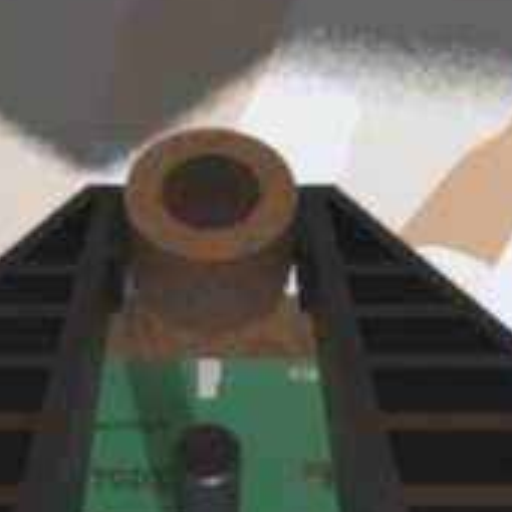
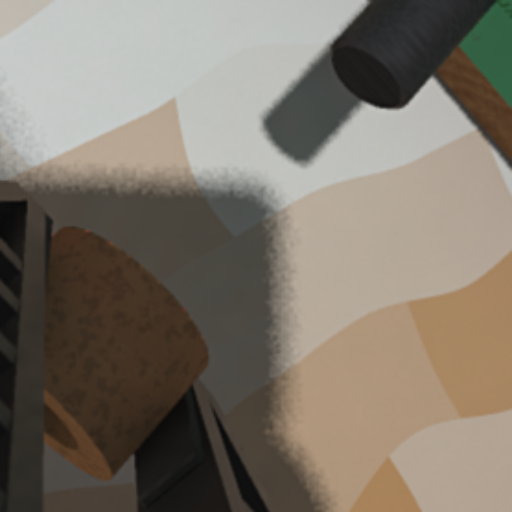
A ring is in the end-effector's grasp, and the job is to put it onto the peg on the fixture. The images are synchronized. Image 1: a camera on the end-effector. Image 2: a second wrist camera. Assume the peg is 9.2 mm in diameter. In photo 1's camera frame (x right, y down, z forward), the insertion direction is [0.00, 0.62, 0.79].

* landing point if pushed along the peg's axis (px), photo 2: [323, 87]
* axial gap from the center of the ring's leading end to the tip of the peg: 30 mm
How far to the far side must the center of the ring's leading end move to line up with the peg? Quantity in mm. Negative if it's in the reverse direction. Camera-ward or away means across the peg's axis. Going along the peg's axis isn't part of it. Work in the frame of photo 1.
-7
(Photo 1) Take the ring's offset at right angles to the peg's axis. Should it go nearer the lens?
Yes
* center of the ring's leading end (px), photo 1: [210, 268]
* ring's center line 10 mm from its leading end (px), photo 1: [210, 213]
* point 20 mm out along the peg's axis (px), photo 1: [206, 368]
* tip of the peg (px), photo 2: [365, 78]
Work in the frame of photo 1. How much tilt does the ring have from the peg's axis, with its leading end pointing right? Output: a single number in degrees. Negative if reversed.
0
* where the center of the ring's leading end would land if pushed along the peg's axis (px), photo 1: [210, 402]
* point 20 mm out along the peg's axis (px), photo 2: [237, 221]
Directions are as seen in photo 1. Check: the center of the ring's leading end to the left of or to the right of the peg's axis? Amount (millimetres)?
1 mm right
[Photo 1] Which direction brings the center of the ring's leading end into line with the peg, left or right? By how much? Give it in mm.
1 mm left
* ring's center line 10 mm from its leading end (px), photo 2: [60, 376]
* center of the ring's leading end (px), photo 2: [132, 297]
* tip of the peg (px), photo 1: [207, 451]
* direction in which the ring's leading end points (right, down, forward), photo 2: [0.66, -0.65, 0.38]
